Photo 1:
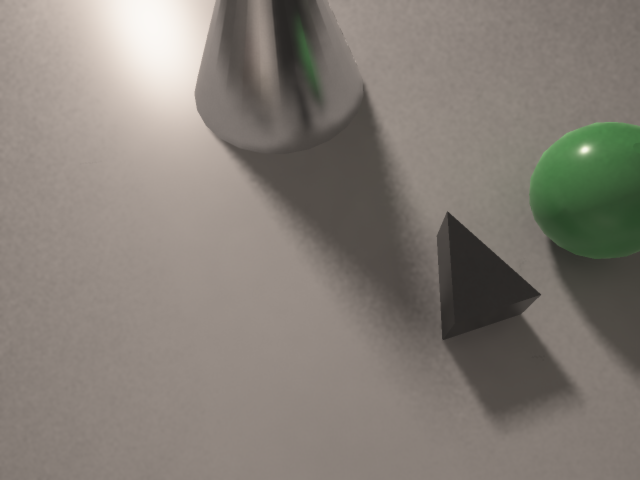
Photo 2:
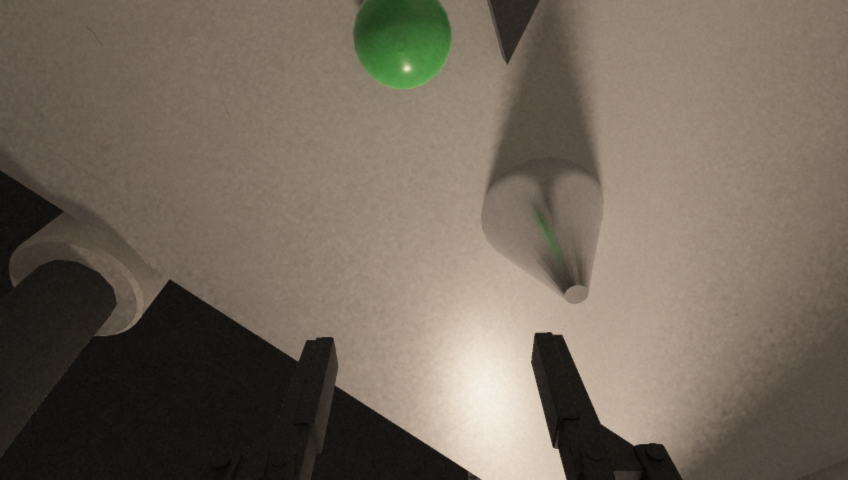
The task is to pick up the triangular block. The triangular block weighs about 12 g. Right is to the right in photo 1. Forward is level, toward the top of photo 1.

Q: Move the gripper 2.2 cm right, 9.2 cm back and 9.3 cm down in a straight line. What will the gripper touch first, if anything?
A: Nothing
